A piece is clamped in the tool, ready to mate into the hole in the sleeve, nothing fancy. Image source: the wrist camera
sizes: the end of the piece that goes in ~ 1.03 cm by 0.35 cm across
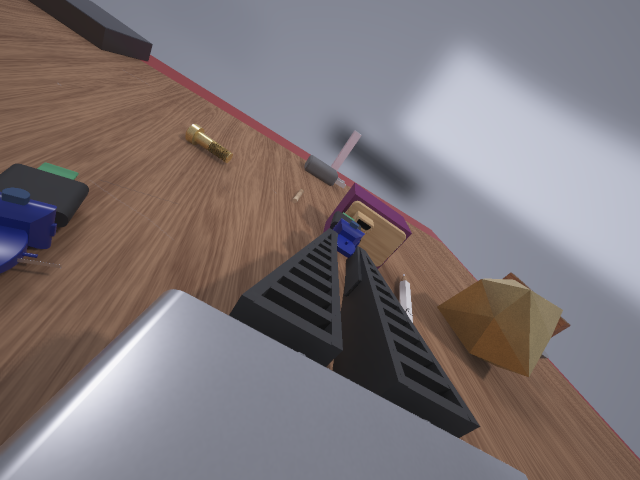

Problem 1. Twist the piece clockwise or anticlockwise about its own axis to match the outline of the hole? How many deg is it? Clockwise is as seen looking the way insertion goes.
Clockwise, 1.2°
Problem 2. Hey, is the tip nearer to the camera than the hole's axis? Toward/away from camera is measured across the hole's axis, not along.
Yes
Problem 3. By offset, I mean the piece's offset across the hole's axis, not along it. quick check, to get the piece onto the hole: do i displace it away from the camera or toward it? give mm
away from the camera, 7.0 mm
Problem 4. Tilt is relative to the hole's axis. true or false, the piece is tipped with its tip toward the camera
false
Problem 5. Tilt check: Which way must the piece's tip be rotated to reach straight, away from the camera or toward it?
The tip must be rotated 1.5° toward the camera.
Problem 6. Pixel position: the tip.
(347, 217)
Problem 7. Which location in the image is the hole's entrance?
(363, 225)
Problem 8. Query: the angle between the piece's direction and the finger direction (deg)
2.4°
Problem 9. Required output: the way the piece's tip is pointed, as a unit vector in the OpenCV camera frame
[0.14, -0.41, 0.90]
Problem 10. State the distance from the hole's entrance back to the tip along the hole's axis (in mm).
1.6 mm
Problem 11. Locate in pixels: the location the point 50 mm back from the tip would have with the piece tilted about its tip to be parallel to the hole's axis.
(346, 250)
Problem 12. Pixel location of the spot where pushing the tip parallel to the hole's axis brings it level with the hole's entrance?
(347, 217)
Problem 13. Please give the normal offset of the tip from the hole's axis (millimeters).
13.1 mm
